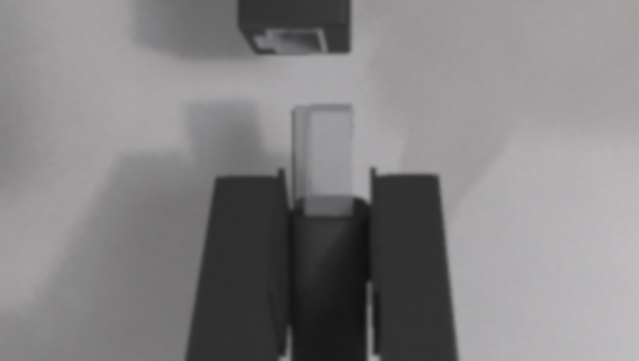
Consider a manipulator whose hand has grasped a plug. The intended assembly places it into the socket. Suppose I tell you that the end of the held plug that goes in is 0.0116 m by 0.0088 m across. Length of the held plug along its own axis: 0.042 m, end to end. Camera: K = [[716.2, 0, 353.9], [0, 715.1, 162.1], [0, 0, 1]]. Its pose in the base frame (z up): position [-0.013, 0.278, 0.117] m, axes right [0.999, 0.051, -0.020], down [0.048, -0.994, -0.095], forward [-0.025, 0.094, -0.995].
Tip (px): (330, 107)
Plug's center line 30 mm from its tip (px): (330, 300)

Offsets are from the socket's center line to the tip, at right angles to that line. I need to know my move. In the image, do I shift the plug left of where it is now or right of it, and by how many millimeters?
Left of it, 4.7 mm

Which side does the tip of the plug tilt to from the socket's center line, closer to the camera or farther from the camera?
Closer

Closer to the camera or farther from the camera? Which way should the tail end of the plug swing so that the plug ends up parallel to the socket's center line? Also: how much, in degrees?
Closer, 16.3°
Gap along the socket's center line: 10.2 mm
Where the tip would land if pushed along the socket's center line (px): (330, 39)
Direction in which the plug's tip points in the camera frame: [0.01, -0.98, -0.19]

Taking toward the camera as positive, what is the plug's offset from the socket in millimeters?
1.5 mm

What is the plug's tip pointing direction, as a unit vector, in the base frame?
[-0.04, 0.96, 0.28]

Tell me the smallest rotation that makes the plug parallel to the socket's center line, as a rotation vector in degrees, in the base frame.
[-16, -1, 1]
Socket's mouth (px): (298, 42)
